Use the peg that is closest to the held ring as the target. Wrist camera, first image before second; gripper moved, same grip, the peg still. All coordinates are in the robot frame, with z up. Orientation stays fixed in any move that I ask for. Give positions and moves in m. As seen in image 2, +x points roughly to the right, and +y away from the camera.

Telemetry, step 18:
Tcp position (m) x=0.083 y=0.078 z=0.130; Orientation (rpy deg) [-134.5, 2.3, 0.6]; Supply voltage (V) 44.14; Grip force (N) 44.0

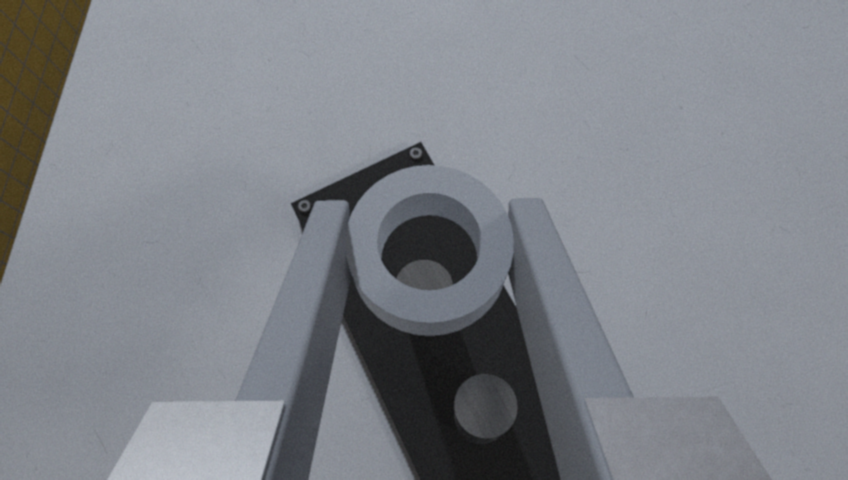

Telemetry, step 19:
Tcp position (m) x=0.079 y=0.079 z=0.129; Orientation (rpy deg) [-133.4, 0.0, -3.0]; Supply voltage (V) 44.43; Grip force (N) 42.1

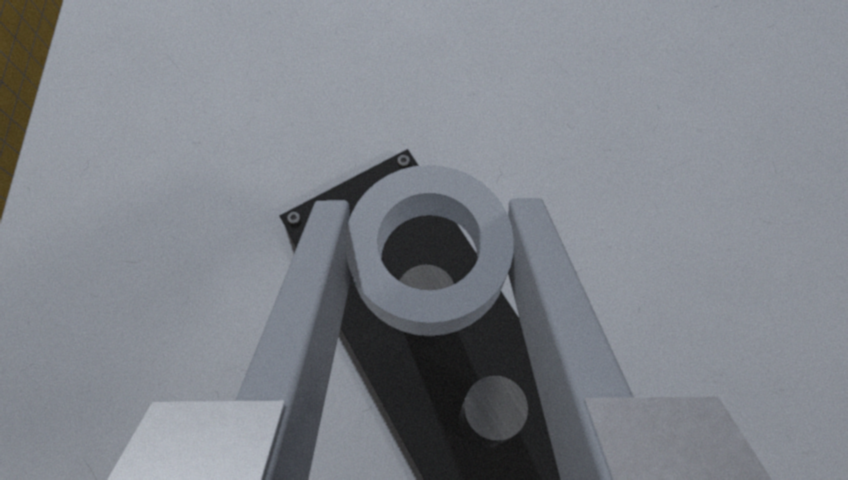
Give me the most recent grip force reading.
42.1 N
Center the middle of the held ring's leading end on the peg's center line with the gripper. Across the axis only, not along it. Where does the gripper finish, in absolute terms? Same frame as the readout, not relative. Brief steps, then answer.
Now at x=0.079 y=0.079 z=0.129
Move by x=0.000 y=0.011 z=0.000
x: 0.079 + 0.000 = 0.079
y: 0.079 + 0.011 = 0.090
z: 0.129 + 0.000 = 0.129
Answer: x=0.079 y=0.090 z=0.129
